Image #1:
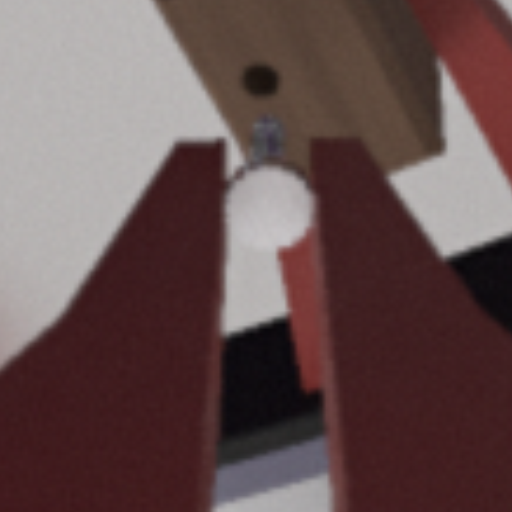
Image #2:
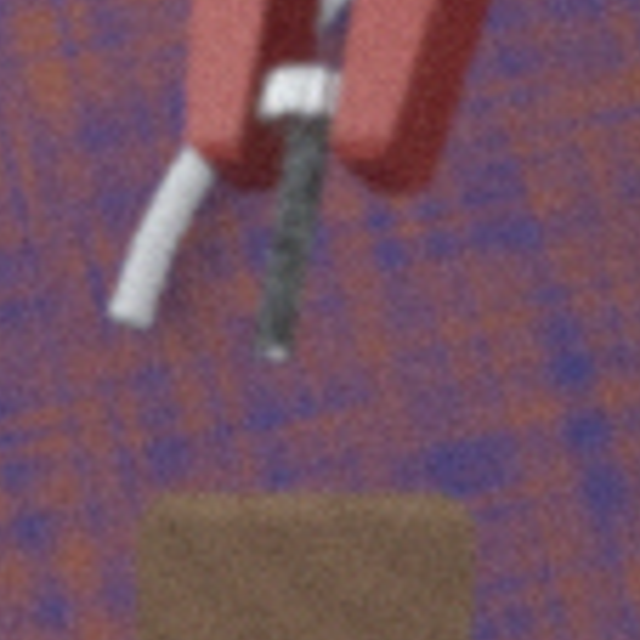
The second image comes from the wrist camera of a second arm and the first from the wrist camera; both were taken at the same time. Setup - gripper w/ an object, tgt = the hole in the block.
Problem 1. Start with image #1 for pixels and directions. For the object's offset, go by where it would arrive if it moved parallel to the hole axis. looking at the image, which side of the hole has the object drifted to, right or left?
right
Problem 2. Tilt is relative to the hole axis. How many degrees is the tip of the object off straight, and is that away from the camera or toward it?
14°, away from the camera
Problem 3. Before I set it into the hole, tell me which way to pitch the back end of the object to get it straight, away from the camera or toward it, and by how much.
Away from the camera by 14°
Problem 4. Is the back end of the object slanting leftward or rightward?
It slants rightward.
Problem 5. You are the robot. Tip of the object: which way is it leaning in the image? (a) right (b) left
b
